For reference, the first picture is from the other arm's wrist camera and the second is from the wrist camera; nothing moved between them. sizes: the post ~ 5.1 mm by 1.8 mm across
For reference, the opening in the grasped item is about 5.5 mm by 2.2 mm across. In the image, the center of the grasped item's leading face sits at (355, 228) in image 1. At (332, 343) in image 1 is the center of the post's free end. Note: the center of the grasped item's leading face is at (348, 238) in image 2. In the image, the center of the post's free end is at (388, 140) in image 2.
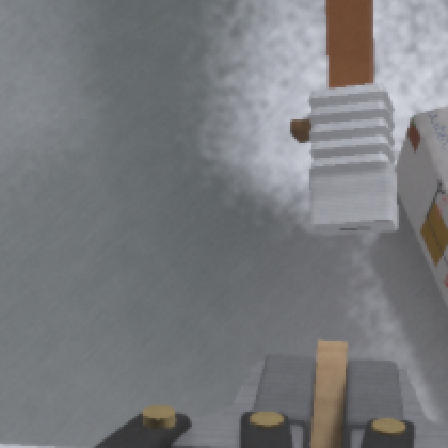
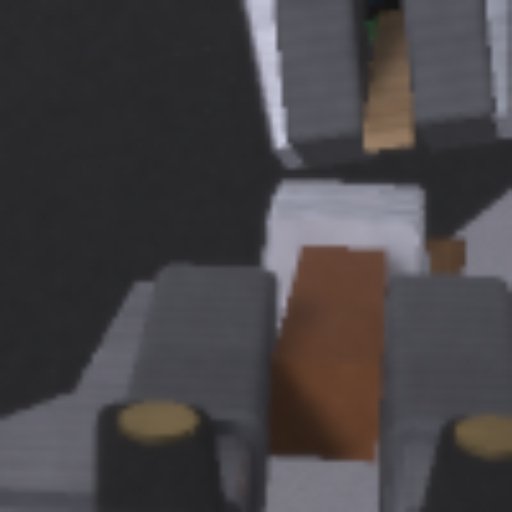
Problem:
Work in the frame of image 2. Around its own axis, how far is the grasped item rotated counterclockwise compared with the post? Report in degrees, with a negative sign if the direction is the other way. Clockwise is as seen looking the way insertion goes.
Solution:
-12
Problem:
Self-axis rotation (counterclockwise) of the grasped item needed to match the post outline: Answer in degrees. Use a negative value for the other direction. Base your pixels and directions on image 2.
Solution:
12
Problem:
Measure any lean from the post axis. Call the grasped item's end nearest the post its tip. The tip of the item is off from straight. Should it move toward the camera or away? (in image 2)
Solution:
toward
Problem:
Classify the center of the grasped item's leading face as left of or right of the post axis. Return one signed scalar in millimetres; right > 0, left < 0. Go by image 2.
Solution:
-2.8
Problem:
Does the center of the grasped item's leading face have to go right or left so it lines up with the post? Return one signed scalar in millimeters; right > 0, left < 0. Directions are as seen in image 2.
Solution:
2.8
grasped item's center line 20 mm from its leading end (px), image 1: (352, 113)
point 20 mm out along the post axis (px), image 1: (339, 236)
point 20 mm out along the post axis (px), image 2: (378, 231)
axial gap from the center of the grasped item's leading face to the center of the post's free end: 21.4 mm
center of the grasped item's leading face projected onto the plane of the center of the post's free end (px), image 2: (361, 140)
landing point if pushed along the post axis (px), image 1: (348, 343)
